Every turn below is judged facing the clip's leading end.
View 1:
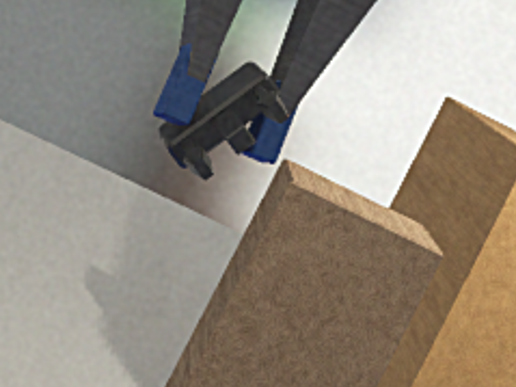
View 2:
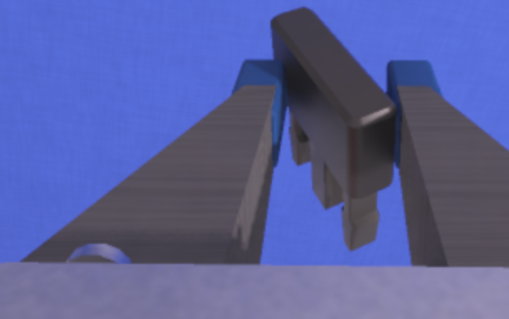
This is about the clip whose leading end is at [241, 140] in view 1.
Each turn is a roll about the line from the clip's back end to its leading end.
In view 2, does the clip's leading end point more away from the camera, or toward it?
away
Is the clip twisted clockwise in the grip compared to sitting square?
yes
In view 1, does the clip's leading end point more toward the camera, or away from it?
toward
